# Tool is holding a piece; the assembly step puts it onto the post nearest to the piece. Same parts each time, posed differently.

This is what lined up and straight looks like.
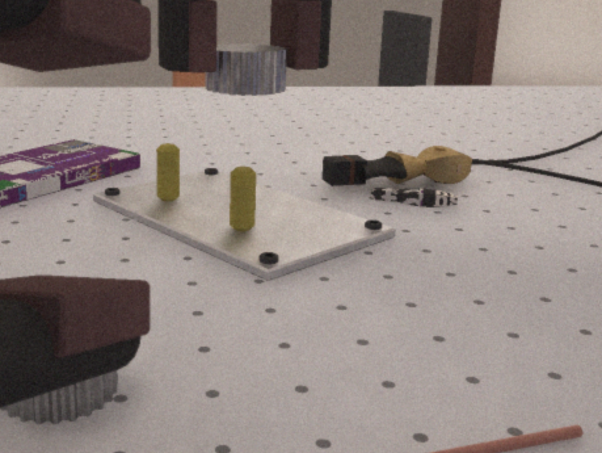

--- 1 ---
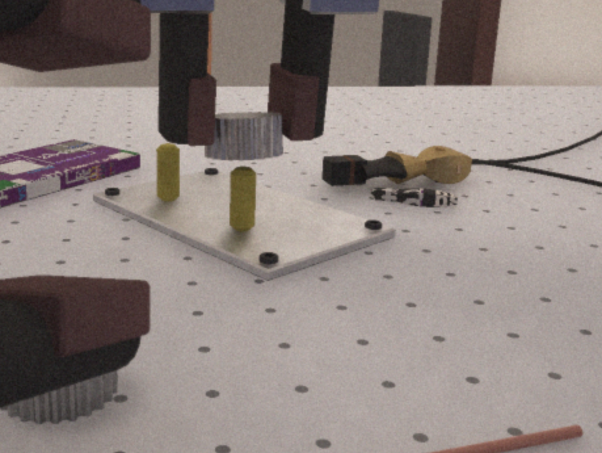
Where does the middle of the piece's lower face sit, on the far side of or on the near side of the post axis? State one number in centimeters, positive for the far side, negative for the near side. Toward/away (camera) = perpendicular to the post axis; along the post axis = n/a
0.0

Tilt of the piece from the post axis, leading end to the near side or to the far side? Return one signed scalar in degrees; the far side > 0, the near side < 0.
-6

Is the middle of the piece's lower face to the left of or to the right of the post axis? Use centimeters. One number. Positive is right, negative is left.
0.0

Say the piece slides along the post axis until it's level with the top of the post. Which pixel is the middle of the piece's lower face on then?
(243, 168)

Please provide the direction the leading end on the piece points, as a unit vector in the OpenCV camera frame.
[0.03, 0.98, 0.19]

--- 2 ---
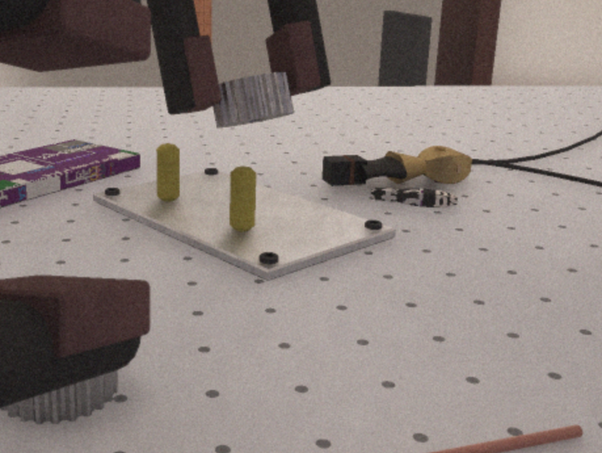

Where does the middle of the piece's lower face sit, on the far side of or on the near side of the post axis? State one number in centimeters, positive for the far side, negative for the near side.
0.1

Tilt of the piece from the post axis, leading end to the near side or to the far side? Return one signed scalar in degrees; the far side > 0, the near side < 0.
-15

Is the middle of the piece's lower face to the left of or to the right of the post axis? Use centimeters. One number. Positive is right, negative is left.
0.4

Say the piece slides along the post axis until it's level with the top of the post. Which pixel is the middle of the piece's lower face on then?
(254, 167)

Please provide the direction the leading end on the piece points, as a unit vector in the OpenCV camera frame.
[0.19, 0.98, 0.04]

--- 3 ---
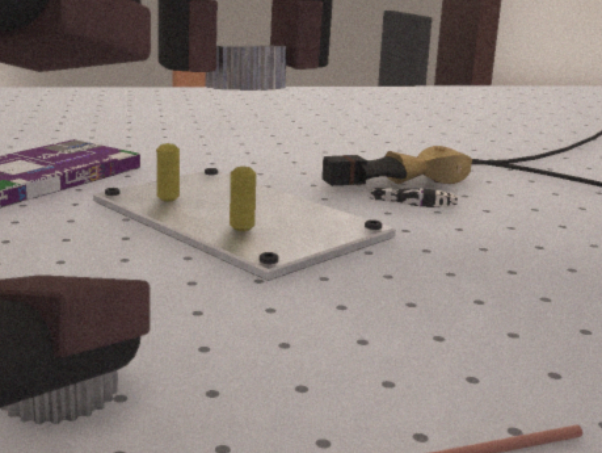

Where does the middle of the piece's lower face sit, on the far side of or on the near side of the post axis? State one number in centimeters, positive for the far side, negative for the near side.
0.0

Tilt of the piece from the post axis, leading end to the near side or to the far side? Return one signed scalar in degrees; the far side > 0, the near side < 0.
-4

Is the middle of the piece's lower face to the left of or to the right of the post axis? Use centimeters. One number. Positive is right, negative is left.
0.0

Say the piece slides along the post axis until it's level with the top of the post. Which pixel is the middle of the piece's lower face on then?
(243, 168)

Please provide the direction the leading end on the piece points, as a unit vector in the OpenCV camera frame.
[-0.01, 0.97, 0.22]
